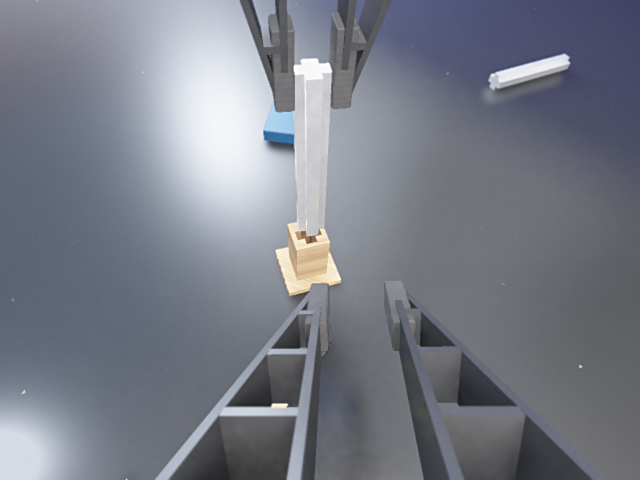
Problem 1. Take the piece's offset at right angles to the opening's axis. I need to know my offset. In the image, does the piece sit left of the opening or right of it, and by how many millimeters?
Right of it, 1.1 mm

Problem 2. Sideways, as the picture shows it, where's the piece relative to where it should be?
Too far right

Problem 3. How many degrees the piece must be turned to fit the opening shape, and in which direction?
9° counterclockwise
